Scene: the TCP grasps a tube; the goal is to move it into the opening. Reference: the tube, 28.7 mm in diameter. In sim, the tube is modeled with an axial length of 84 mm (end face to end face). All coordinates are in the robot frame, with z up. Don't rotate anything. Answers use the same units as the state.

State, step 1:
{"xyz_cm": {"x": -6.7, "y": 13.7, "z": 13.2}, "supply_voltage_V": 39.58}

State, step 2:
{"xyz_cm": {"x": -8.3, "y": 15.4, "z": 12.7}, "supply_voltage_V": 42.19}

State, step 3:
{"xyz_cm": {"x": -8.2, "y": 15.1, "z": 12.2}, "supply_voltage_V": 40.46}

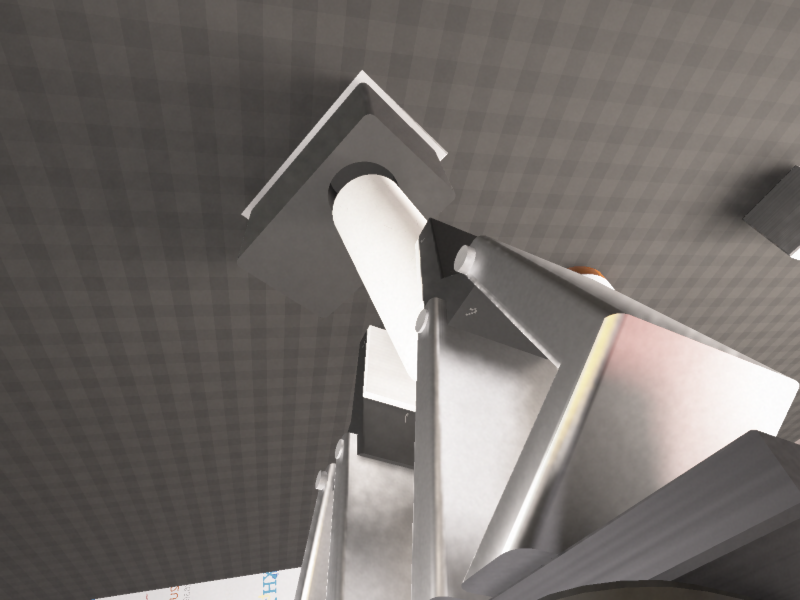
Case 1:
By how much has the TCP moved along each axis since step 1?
{"x": -1.5, "y": 1.4, "z": -1.0}
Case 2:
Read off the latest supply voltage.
40.46 V
